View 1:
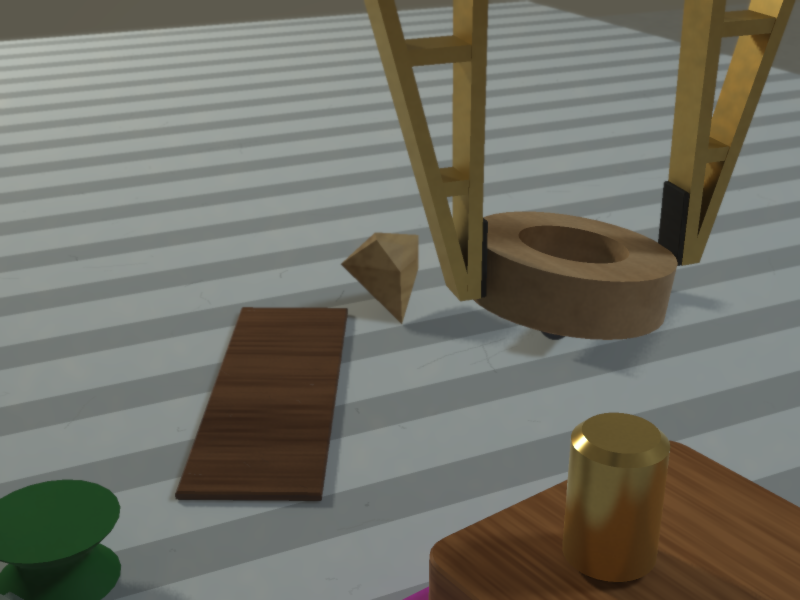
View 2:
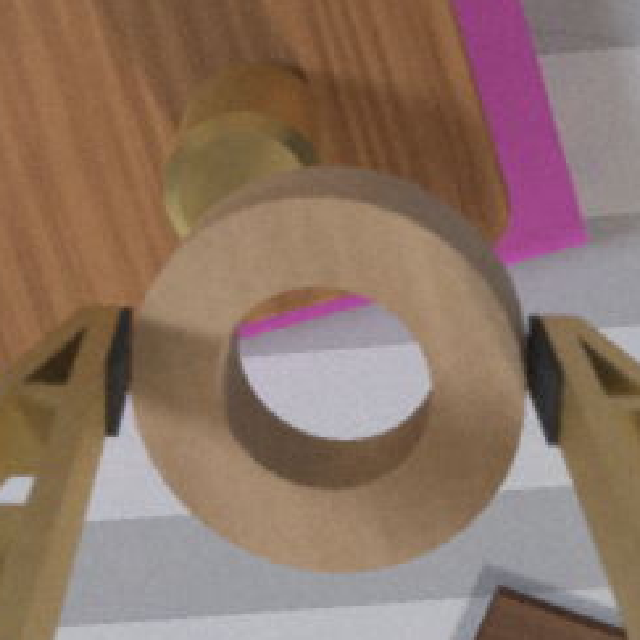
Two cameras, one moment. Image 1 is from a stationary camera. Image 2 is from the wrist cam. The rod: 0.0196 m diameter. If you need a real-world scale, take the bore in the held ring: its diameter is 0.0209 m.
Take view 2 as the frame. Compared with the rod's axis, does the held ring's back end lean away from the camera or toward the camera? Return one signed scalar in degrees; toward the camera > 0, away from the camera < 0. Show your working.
If it were straight, the held ring would be seen about 22° from end-on
It's seen about 24° from end-on
Its back end leans 24 - 22 = 2° away from the camera, so its leading end points toward the camera
Answer: -2
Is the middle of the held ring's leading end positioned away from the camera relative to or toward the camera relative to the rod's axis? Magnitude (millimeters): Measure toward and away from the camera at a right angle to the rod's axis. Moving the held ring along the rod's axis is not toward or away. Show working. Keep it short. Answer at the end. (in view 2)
View 2: leading end at (337, 345), rod at (243, 195)
View 1: leading end at (562, 298), rod at (621, 432)
Let g be the gap along the axis, d the offset away from view 2's camera, and s the offset to the right in view 2
s ≈ 11.6 mm
In view 2 it looks 13.5 mm out along the axis: 0.3 g + 0.95 d - 0.1 s = 13.5
In view 1 it looks 24.0 mm out along the axis: 0.86 g + 0.45 d - 0.25 s = 24.0
Solving: g = 27.8 mm, d = 6.7 mm
Answer: away, 6.7 mm
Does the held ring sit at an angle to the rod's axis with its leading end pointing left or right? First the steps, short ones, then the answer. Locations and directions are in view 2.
Leading end at (337, 345)
10 mm back along its center line: (324, 384)
If it were straight, that would be at (338, 384)
The difference has a component of 13.8 px left
At about 10.34 px/mm, that's 13.8 / 10.34 = 1.3 mm
Its back end leans asin(1.3 / 10) = 7° that way, so its leading end points right
Answer: right
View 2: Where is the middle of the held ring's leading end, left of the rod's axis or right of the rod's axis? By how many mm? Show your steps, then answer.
Leading end at (337, 345), rod at (243, 195)
Gap along the axis ≈ 27.8 mm
Pushed straight on, it lands at (336, 255)
Its miss has a component of 97.0 px right
Scale that way ≈ 8.39 px/mm
Offset = 97.0 / 8.39 = 11.6 mm
Answer: right, 11.6 mm
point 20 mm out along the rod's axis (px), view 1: (630, 342)
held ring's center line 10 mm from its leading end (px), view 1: (572, 249)
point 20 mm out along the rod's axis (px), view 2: (234, 250)
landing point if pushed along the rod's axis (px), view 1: (554, 423)
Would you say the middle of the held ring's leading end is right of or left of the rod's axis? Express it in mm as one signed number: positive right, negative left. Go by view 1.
-13.3
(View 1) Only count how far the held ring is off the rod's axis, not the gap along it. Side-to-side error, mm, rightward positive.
-13.3 mm
